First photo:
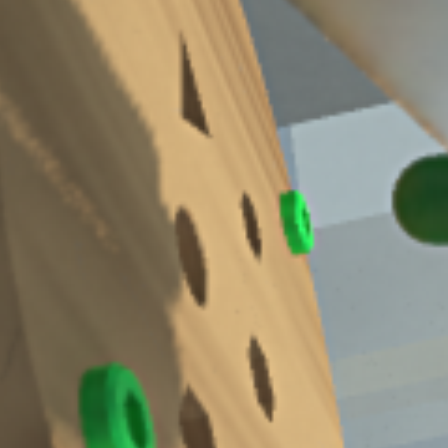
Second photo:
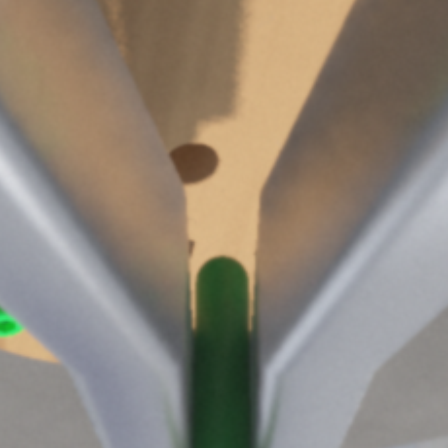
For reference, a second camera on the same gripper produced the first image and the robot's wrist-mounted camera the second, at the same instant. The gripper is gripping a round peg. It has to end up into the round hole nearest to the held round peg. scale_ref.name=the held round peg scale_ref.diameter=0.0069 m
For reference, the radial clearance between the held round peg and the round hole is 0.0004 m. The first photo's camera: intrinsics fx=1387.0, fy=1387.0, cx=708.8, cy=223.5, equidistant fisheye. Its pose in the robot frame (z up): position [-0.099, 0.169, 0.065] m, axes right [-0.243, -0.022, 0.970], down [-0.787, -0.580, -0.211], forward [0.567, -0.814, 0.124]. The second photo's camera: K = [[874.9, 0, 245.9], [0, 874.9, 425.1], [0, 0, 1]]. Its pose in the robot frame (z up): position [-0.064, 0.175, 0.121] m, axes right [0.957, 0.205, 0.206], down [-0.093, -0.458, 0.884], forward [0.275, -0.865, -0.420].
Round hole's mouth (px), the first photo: (193, 255)
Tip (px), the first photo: (393, 201)
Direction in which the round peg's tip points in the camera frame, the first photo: [-1.00, 0.03, -0.04]
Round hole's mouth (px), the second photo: (190, 165)
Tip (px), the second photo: (222, 261)
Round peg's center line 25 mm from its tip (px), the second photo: (221, 439)
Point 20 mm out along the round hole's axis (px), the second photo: (219, 287)
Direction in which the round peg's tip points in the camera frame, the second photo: [-0.01, -0.90, 0.43]
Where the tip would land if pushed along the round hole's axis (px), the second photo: (199, 167)
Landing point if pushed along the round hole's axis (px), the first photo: (194, 245)
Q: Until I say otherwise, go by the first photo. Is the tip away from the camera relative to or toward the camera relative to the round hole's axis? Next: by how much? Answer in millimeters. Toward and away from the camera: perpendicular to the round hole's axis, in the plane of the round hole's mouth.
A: Away, 1.2 mm
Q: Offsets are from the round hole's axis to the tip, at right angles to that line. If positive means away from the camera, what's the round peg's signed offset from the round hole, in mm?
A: +1.2 mm
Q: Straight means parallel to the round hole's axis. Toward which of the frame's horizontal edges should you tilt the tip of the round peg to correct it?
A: Toward the bottom edge
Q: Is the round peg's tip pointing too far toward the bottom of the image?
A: No
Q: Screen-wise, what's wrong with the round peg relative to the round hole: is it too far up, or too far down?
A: It's too far up on the screen.
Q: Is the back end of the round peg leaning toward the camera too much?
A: Yes
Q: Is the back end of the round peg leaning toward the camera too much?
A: Yes
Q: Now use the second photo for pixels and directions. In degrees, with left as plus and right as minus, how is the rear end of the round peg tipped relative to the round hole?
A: +11°
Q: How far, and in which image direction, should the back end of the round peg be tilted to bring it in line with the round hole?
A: 11° to the right
